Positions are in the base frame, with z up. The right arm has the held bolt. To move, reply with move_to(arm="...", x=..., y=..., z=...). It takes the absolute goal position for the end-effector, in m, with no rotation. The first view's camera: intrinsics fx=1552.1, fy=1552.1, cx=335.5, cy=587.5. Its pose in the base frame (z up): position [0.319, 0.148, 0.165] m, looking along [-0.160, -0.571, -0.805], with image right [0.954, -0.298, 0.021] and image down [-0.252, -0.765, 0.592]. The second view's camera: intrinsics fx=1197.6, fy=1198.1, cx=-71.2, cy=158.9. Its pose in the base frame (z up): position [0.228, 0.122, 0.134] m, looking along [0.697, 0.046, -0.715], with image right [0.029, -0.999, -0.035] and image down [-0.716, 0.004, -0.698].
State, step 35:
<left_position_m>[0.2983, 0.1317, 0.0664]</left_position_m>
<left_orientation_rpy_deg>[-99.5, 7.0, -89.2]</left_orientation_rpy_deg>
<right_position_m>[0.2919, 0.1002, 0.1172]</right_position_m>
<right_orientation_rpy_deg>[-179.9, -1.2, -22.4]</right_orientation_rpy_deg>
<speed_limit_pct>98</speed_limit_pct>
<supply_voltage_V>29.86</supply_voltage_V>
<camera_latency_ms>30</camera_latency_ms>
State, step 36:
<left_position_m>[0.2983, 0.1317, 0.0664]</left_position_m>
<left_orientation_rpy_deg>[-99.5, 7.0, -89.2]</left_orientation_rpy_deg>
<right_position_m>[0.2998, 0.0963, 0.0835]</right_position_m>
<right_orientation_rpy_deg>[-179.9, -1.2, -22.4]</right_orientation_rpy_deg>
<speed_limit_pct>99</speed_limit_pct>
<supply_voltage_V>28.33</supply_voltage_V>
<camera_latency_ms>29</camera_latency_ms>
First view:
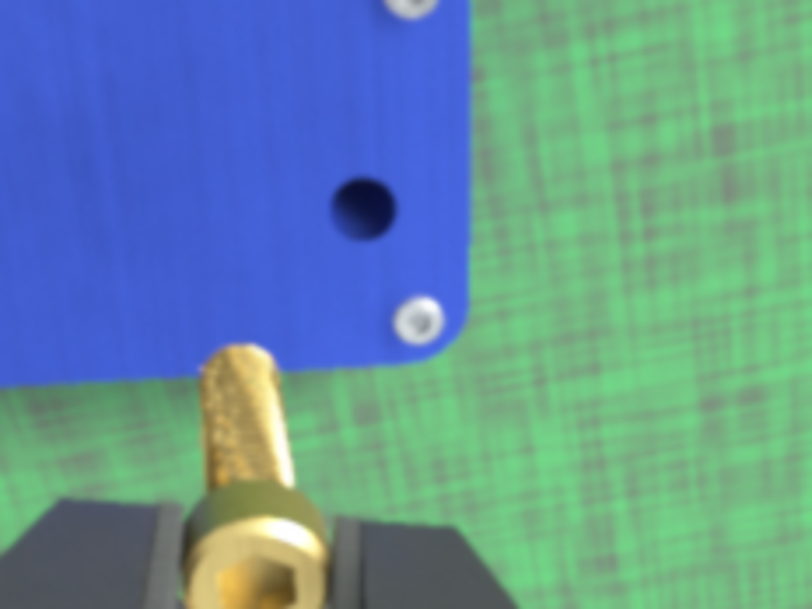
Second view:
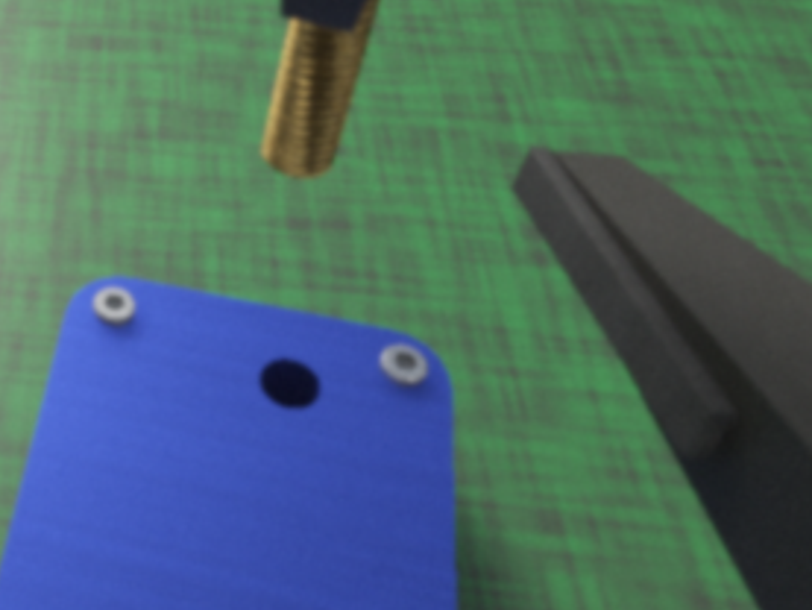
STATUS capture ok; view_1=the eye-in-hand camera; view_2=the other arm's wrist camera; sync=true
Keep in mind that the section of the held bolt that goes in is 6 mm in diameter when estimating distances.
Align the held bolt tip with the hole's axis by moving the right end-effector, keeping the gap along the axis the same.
move_to(arm="right", x=0.3084, y=0.0871, z=0.0835)
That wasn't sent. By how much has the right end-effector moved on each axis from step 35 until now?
[0.0079, -0.0039, -0.0337]
